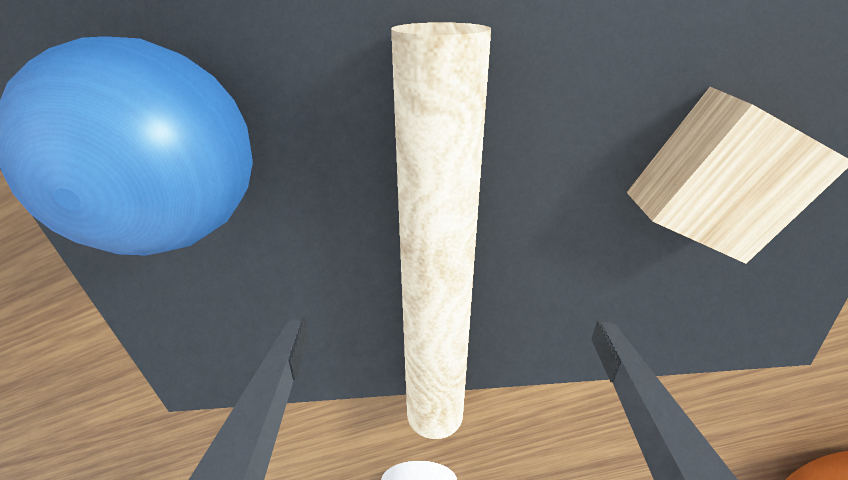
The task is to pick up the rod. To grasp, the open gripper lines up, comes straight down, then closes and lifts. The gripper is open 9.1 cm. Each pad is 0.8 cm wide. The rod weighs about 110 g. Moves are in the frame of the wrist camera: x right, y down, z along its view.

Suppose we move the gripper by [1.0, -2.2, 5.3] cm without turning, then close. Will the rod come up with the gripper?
Yes.

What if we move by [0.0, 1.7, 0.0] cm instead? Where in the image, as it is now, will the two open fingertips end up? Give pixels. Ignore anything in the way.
[307, 380] and [593, 383]

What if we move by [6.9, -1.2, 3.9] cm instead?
[501, 278] and [722, 280]

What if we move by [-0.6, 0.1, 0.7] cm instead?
[294, 324] and [567, 327]

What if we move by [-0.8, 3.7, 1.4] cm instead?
[296, 424] and [556, 426]

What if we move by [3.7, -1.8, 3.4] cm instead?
[424, 263] and [652, 266]

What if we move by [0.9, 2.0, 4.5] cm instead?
[357, 353] and [572, 354]

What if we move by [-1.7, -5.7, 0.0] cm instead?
[254, 147] and [541, 150]

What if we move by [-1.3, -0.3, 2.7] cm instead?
[291, 303] and [531, 306]
